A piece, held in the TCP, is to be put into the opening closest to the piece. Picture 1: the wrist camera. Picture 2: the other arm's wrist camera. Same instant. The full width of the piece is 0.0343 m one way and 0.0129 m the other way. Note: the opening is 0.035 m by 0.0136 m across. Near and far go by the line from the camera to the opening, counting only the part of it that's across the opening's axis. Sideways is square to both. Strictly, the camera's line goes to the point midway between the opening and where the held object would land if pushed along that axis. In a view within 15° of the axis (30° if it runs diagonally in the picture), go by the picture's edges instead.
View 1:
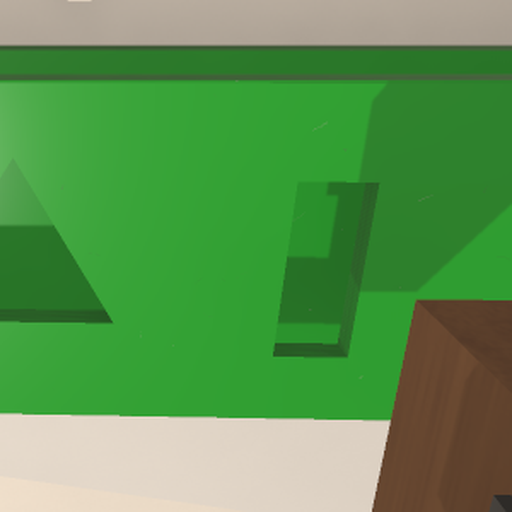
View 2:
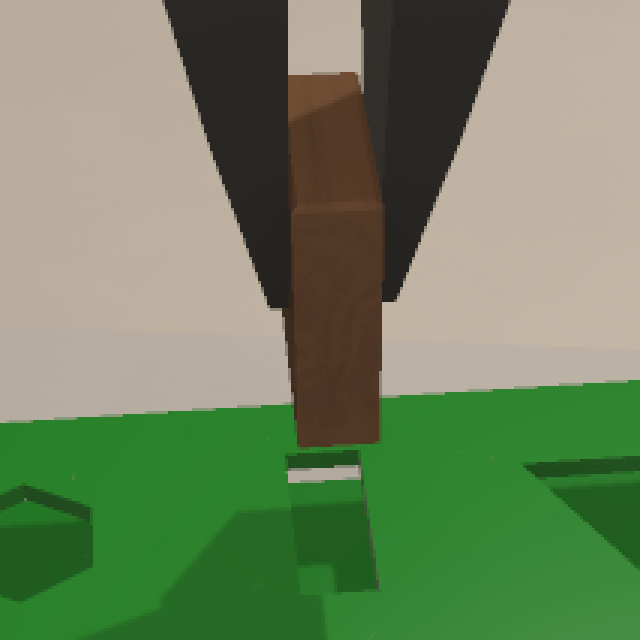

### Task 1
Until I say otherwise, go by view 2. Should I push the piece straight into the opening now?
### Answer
Yes. It's lined up and straight, so guide it straight in.
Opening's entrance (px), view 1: x=323, y=273
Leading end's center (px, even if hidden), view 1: x=437, y=409
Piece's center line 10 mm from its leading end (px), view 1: x=489, y=469
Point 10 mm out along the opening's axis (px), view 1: x=351, y=305
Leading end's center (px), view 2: x=329, y=377
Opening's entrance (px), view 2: x=330, y=519
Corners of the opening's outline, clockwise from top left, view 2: x=285, y=454, x=358, y=449, x=379, y=589, x=301, y=595
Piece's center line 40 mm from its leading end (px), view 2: x=326, y=174
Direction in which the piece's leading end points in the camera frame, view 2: [0.00, 0.67, 0.74]
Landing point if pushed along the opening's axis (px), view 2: x=330, y=518
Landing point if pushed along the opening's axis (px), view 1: x=324, y=274
